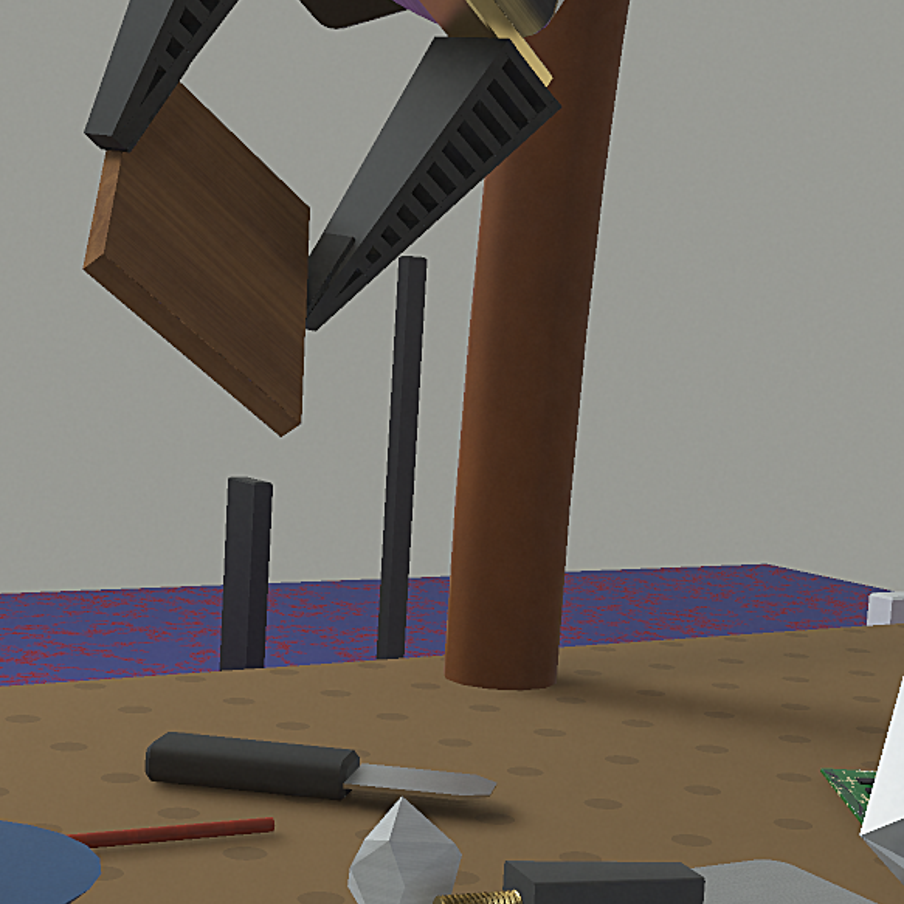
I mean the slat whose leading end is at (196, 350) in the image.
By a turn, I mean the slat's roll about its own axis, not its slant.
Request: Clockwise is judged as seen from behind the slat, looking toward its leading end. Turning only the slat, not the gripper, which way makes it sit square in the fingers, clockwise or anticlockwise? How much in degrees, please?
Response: Anticlockwise, 5 deg

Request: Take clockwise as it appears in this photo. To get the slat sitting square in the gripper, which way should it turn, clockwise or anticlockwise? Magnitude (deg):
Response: Clockwise, 5 deg

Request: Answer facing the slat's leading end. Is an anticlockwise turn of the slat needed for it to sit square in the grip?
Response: No

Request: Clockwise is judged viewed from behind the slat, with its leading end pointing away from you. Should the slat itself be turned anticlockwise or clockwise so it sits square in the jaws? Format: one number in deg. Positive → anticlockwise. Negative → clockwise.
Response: 5
